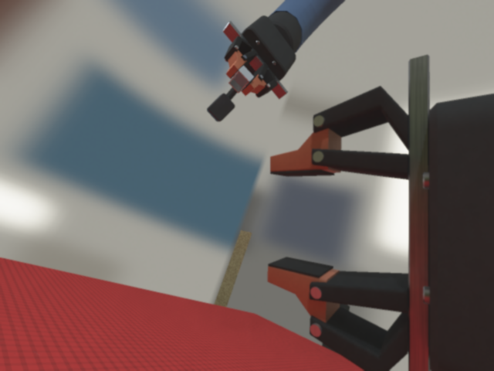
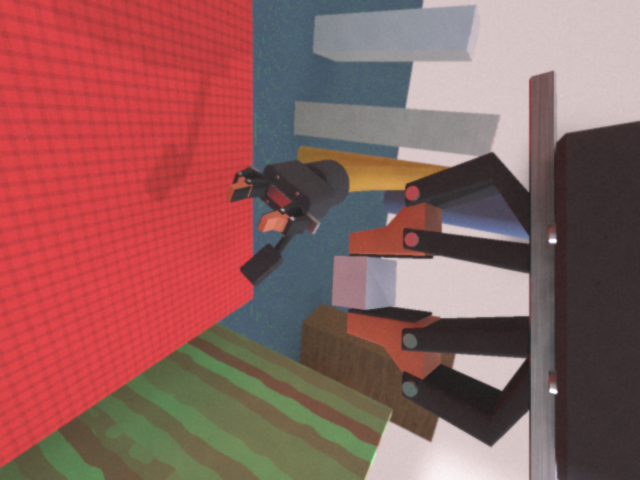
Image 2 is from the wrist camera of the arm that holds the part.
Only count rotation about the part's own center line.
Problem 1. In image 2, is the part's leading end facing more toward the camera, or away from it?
Away
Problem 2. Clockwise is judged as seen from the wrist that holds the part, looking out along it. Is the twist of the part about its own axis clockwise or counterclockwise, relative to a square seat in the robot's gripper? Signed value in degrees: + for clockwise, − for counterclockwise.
3
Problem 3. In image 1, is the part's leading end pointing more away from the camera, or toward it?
Toward
